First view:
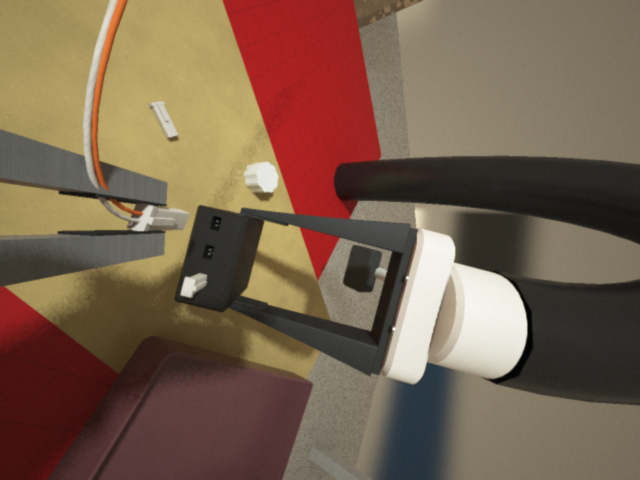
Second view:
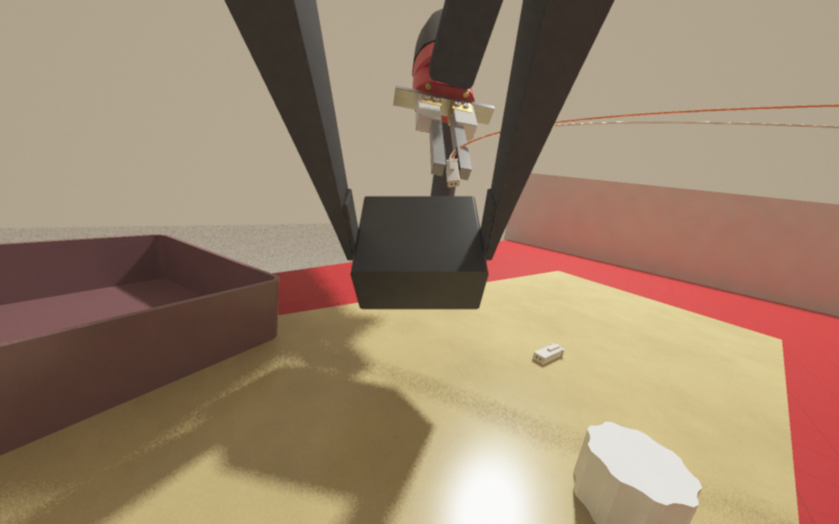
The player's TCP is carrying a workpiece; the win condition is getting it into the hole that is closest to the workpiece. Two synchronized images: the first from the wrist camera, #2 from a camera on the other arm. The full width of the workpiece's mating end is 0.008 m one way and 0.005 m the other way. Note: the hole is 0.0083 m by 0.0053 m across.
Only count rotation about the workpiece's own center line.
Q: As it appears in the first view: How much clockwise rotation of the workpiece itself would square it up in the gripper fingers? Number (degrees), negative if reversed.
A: -19
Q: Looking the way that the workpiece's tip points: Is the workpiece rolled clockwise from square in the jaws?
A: Yes
